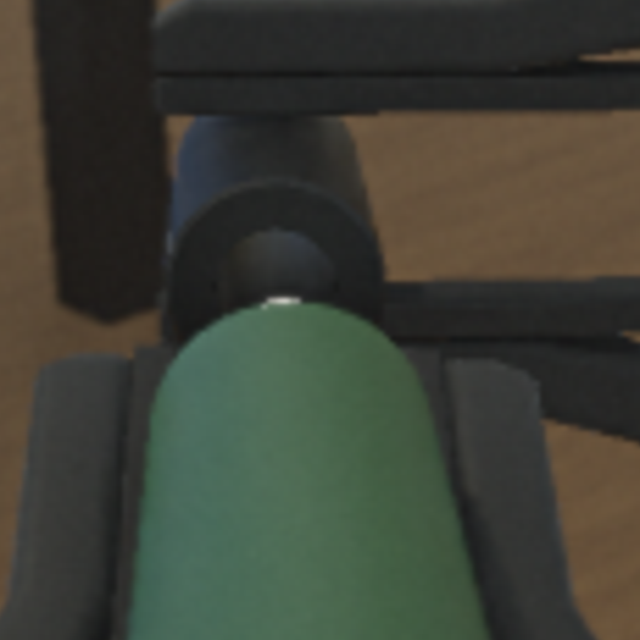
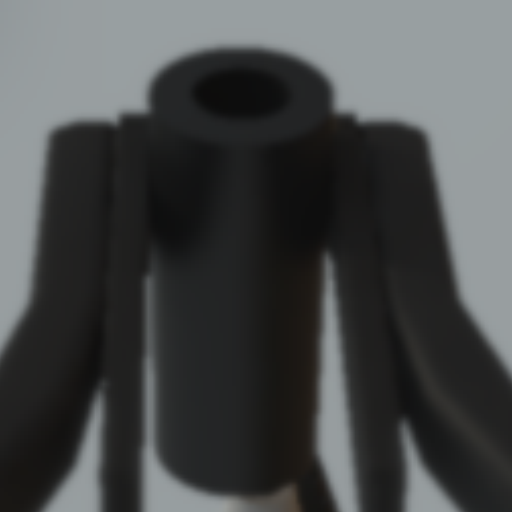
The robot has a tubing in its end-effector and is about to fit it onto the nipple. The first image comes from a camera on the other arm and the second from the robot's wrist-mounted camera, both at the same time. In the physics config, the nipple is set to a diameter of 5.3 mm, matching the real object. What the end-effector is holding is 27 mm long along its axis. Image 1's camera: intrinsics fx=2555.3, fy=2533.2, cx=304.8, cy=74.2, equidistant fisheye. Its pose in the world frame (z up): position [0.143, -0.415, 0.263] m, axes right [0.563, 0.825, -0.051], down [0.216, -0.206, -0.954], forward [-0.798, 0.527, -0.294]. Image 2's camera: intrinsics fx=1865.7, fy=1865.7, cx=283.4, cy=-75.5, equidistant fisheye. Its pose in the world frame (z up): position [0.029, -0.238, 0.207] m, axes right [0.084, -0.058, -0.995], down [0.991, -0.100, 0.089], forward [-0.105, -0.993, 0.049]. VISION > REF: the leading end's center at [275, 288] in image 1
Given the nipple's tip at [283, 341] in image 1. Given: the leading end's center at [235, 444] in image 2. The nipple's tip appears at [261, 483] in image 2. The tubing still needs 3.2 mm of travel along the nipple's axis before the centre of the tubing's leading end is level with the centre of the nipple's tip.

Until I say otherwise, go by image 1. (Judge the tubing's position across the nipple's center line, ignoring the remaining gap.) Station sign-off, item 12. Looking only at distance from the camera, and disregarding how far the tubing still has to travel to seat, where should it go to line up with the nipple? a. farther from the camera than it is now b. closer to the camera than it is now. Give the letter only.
a

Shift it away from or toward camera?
Away

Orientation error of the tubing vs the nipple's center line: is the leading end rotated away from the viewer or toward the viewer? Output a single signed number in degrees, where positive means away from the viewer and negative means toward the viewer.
0
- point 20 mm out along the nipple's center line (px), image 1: [276, 240]
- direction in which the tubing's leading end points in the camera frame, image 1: [0.03, 0.17, -0.99]
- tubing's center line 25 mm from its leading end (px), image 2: [241, 116]
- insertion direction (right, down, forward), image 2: [-0.03, 0.90, 0.44]
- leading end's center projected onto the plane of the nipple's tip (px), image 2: [235, 480]
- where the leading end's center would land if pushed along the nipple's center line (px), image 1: [276, 305]

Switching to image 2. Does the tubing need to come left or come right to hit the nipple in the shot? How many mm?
Right, 1.7 mm

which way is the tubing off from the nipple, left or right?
left
